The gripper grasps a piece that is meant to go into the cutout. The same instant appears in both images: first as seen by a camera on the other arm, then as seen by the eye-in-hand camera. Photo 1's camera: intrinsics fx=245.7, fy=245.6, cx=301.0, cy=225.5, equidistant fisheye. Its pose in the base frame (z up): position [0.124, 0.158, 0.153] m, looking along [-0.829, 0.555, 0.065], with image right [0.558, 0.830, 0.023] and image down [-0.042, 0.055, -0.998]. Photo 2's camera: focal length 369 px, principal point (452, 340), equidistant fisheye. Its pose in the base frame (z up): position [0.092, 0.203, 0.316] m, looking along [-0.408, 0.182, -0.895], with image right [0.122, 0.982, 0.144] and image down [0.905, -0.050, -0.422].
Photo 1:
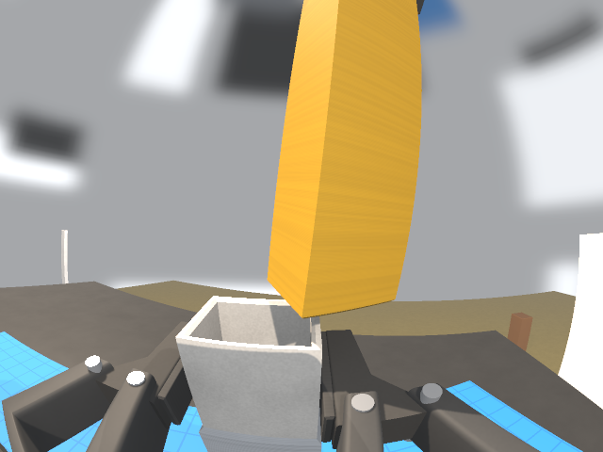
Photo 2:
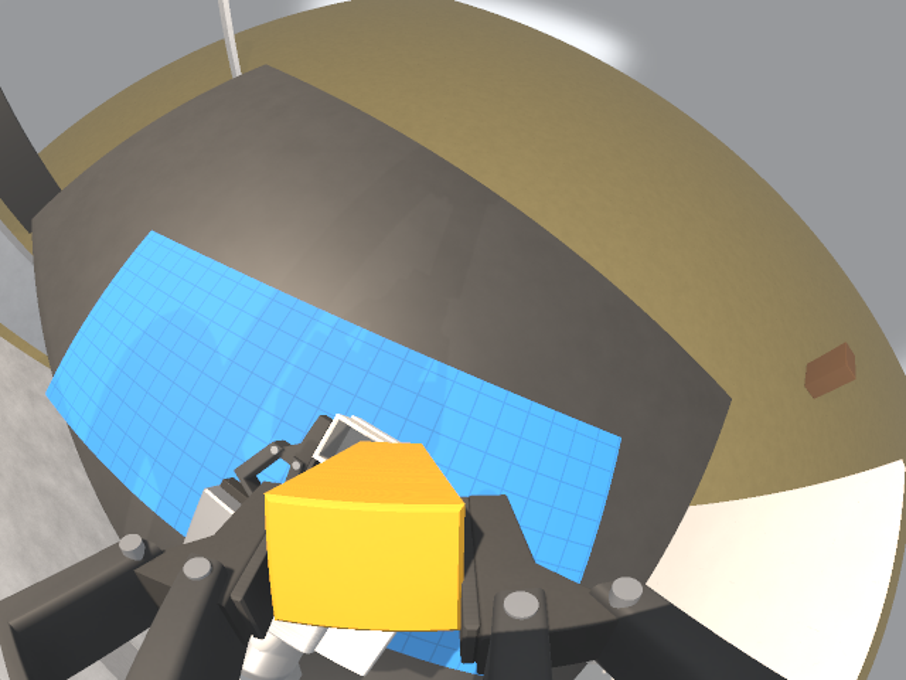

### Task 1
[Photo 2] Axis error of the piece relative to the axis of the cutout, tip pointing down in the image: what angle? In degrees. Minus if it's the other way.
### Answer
-4

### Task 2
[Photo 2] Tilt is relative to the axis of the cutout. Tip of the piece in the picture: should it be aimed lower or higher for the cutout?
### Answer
lower

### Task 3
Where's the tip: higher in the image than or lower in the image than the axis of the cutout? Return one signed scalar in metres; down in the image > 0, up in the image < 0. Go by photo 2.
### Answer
0.0047

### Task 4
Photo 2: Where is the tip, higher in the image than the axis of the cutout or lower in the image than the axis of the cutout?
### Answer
Lower

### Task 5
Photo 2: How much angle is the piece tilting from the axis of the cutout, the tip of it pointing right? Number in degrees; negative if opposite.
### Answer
-5

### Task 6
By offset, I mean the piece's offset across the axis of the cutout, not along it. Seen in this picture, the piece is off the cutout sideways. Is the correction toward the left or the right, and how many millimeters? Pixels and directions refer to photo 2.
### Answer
Toward the left, 20.0 mm

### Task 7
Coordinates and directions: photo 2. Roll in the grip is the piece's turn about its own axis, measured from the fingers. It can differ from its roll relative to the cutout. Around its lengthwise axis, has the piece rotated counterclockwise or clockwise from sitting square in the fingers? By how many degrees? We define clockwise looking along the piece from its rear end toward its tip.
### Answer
0°

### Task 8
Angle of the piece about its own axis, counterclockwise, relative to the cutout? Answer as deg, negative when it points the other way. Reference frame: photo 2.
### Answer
29

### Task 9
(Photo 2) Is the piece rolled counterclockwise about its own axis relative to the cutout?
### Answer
Yes
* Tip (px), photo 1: (330, 294)
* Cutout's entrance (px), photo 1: (255, 318)
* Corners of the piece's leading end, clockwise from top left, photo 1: (271, 284), (347, 277), (389, 301), (303, 318)
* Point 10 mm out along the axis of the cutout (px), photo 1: (252, 283)
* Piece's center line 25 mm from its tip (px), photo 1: (344, 201)
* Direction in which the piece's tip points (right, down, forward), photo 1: [-0.12, 0.98, 0.14]
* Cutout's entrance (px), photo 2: (352, 452)
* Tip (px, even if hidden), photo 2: (390, 464)
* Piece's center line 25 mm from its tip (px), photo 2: (388, 472)
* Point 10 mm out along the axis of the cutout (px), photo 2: (347, 453)
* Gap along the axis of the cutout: 0.0051 m
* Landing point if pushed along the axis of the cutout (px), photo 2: (392, 464)
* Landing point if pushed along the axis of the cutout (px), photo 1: (329, 310)
